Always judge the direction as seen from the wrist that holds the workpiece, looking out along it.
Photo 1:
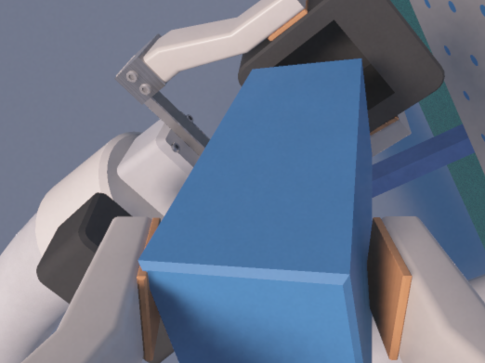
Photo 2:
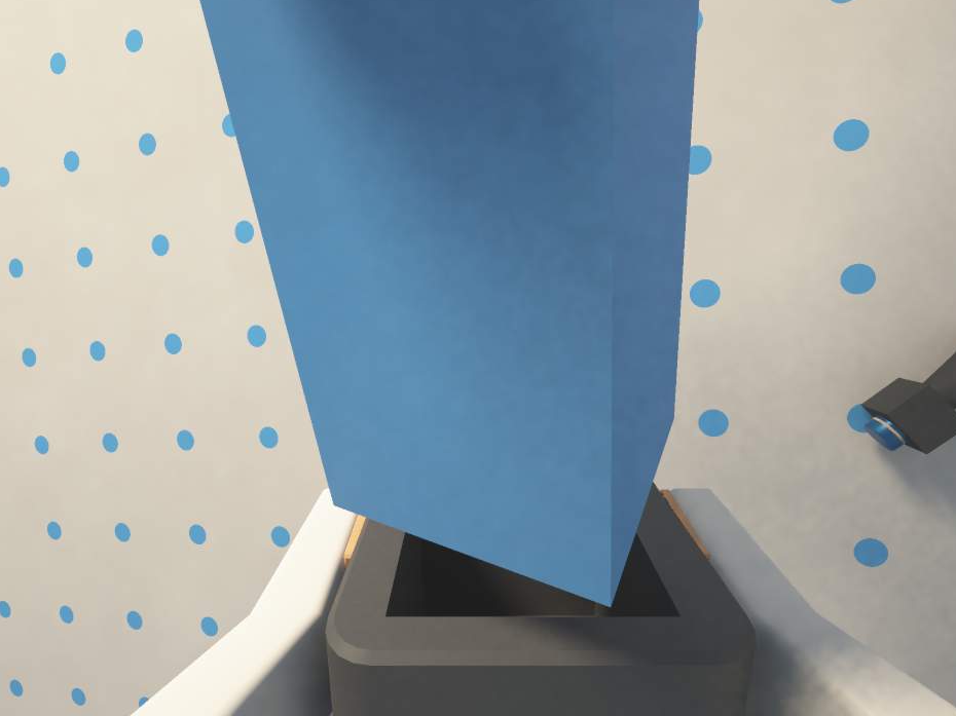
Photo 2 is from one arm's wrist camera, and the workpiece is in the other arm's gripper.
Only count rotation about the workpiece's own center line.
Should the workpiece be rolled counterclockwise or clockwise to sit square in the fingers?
clockwise

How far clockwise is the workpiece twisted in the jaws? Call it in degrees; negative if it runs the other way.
-13
